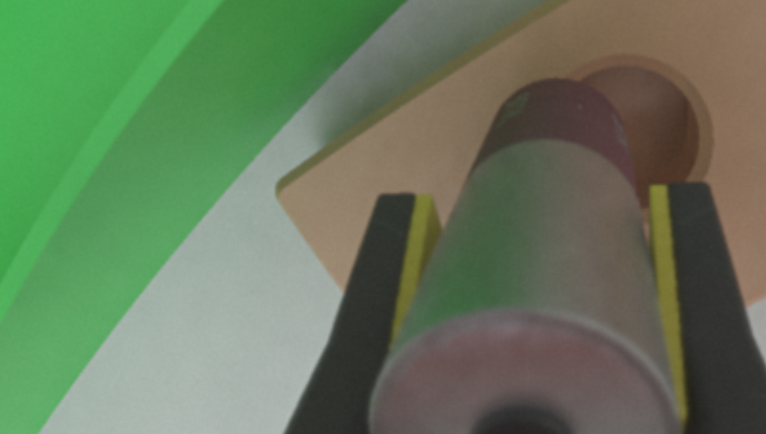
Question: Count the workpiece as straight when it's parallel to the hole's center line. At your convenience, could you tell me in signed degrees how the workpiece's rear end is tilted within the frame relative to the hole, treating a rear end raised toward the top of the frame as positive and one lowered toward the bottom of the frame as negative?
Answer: -4°

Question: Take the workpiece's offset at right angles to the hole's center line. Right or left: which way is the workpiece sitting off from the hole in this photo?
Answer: left

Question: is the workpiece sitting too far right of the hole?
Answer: no
